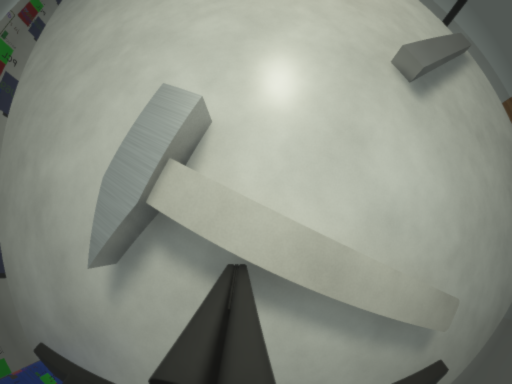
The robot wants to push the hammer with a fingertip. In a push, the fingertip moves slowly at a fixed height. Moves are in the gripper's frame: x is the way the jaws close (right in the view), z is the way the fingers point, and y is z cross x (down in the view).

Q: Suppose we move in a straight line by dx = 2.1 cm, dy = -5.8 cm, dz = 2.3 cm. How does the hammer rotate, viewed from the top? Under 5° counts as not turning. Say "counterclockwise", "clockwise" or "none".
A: counterclockwise

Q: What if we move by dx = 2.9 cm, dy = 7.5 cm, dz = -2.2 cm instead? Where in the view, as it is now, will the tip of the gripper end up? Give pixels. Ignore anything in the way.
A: [286, 377]

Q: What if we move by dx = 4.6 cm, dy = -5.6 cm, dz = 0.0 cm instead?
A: [330, 171]
